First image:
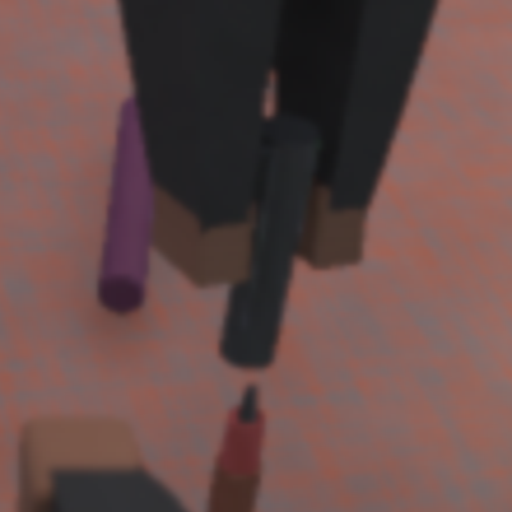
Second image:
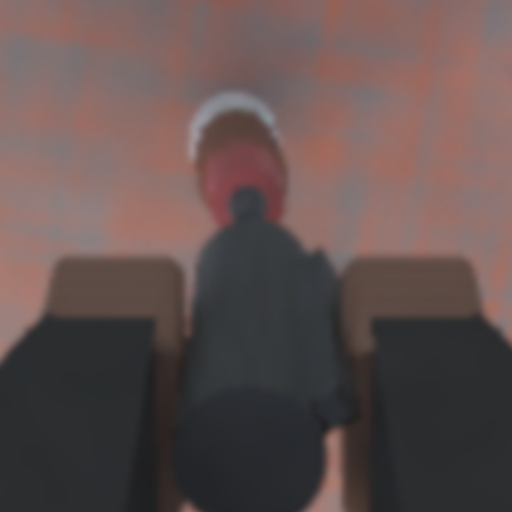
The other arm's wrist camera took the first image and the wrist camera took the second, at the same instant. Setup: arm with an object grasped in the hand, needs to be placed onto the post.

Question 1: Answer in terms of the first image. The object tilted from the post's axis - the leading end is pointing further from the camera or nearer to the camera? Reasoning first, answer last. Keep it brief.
If it were straight, the object would be seen about 51° from end-on
It's seen about 54° from end-on
Its tail end leans 54 - 51 = 3° further from the camera, so its leading end points nearer to the camera
=> Nearer
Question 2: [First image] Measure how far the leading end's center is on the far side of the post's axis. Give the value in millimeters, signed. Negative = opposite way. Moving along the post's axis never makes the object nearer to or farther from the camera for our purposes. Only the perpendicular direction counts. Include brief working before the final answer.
The first image: leading end at (246, 354), post at (252, 387)
The second image: leading end at (253, 273), post at (251, 221)
Let g be the gap along the axis, d the offset away from the first image's camera, and s the offset to the right in the first image
s ≈ -1.9 mm
In the first image it looks 5.4 mm out along the axis: 0.77 g + 0.64 d = 5.4
In the second image it looks -0.7 mm across the axis (right is positive): -0.69 d - 0.72 s = -0.7
Solving: g = 4.5 mm, d = 3.0 mm
=> 3.0
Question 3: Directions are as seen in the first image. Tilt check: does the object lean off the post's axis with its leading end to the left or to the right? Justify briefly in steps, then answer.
Leading end at (246, 354)
30 mm back along its center line: (274, 205)
If it were straight, that would be at (269, 209)
The difference has a component of 5.1 px to the right
At about 6.2 px/mm, that's 5.1 / 6.2 = 0.8 mm
Its tail end leans asin(0.8 / 30) = 2° that way, so its leading end points to the left
=> Left
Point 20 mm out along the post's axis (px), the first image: (267, 294)
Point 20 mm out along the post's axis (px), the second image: (262, 277)
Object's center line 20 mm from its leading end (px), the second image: (252, 344)
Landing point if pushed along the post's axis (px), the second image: (251, 260)
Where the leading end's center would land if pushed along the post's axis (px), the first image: (243, 374)
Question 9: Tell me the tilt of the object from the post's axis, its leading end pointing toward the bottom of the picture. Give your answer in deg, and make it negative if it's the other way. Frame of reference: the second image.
-2
